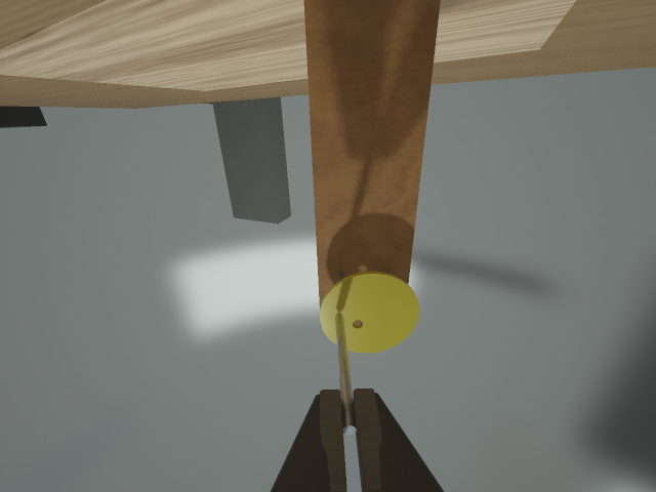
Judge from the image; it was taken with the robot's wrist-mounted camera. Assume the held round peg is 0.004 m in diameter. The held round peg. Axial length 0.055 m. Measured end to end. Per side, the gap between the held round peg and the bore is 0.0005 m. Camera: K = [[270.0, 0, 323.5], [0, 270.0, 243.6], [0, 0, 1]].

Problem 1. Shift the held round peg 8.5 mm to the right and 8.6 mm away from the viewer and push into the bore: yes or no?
No. Tilt the held round peg's back end 3° away from the viewer, pivoting on its tip. Then make that move, and slide it straight in.

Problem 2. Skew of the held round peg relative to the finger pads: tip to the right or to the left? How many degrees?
0°

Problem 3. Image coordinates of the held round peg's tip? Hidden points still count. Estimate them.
(339, 314)

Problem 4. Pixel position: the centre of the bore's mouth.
(357, 324)

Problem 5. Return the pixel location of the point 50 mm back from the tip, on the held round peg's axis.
(348, 413)

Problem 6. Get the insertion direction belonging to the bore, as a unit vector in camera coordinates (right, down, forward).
[0.00, -0.42, 0.91]

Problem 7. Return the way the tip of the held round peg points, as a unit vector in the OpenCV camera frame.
[0.00, -0.37, 0.93]

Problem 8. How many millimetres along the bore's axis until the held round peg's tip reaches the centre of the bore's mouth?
1.2 mm

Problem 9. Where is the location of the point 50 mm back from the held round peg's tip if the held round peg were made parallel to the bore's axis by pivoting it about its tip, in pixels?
(347, 418)

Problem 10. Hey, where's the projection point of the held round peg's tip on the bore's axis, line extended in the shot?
(358, 325)
